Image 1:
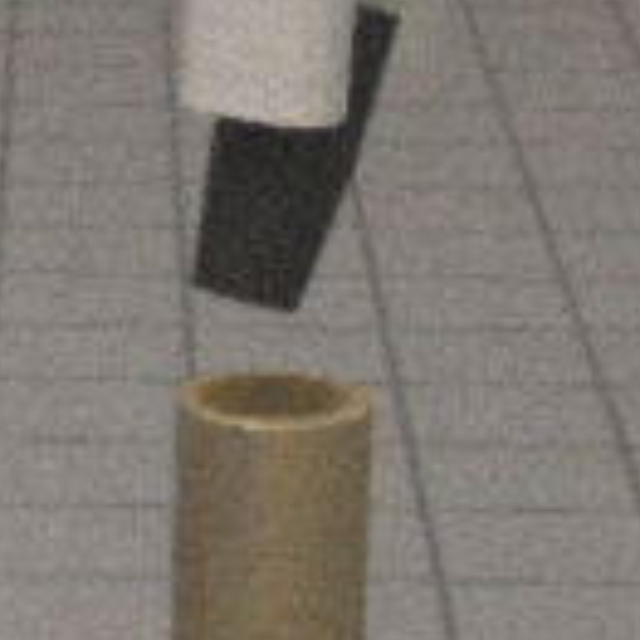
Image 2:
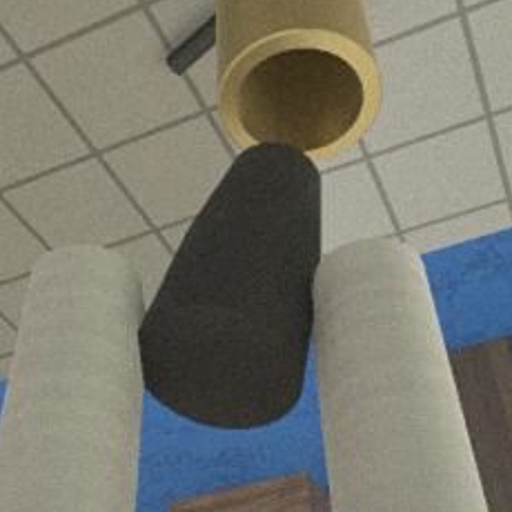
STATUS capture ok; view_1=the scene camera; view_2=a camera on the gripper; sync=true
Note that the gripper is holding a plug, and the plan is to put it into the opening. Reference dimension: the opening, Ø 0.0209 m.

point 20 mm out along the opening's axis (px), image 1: [277, 254]
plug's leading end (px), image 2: [275, 183]
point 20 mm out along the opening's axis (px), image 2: [310, 186]
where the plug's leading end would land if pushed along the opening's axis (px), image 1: [241, 382]
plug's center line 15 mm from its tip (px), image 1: [272, 191]
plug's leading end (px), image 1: [243, 297]
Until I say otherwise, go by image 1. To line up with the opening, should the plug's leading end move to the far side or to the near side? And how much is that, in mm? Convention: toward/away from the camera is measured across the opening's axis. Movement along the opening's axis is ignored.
7 mm to the near side
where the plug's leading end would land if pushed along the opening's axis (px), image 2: [271, 135]
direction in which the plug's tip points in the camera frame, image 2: [0.21, -0.63, 0.75]
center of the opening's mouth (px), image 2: [299, 103]
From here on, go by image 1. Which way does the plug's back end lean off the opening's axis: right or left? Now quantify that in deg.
14° right
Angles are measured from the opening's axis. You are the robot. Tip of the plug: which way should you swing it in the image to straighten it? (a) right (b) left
a
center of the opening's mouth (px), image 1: [273, 396]
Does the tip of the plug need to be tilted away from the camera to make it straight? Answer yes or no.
yes
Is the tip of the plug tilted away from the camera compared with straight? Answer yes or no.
no
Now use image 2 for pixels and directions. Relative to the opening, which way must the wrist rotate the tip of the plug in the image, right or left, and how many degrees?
Left, 12 degrees
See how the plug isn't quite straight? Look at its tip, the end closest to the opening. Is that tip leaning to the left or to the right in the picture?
Right
